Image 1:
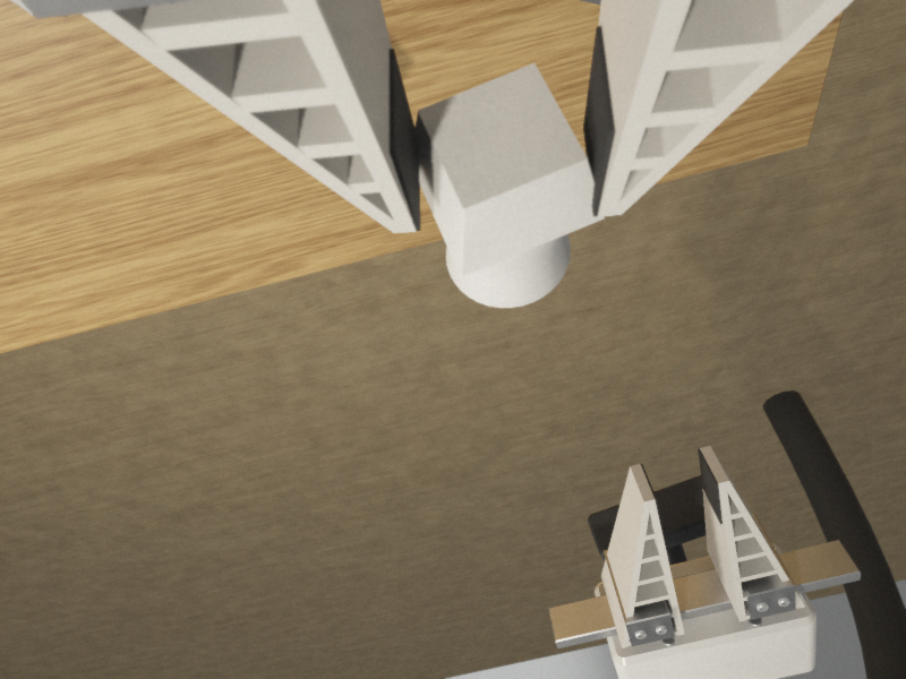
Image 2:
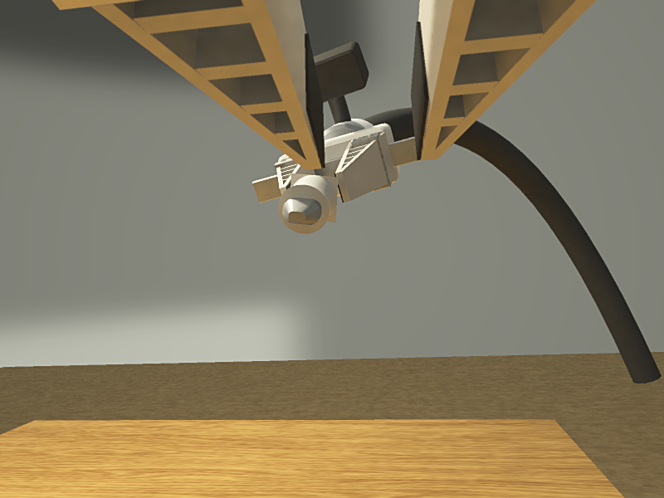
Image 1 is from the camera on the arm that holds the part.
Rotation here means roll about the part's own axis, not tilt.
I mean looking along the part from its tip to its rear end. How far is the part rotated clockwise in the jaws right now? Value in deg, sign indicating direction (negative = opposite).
20
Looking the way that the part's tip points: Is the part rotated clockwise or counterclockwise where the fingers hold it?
Counterclockwise
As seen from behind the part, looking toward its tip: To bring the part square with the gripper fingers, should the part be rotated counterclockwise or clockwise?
Clockwise
